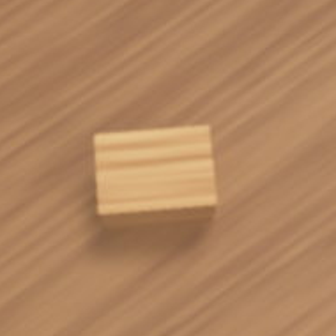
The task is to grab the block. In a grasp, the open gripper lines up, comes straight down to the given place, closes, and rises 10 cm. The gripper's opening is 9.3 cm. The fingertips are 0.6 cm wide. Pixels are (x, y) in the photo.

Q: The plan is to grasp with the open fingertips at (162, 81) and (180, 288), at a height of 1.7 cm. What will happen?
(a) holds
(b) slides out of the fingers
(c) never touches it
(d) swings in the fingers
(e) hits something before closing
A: a
